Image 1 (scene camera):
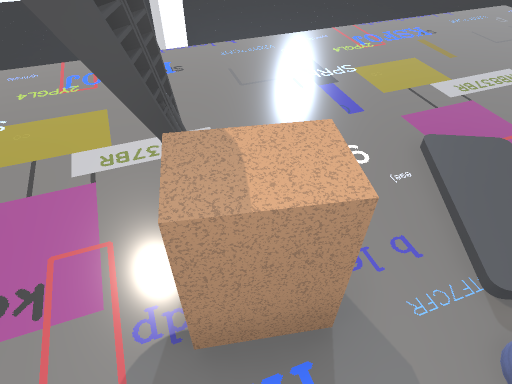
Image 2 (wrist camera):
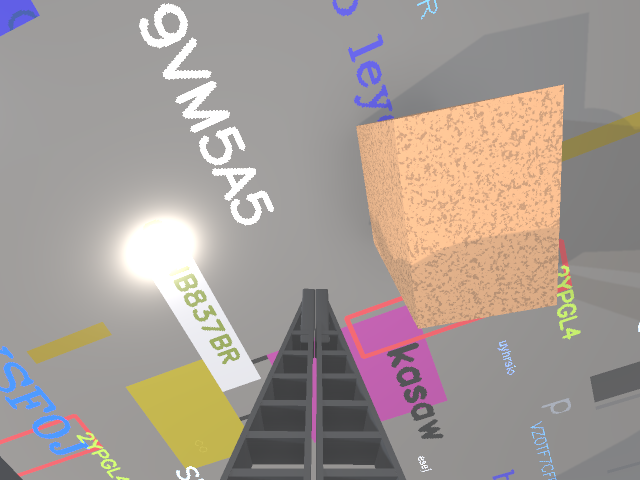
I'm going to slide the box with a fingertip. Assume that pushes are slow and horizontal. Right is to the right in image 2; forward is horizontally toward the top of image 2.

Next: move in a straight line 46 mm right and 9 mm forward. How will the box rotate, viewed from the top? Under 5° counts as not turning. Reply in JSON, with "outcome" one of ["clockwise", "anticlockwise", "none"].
{"outcome": "anticlockwise"}
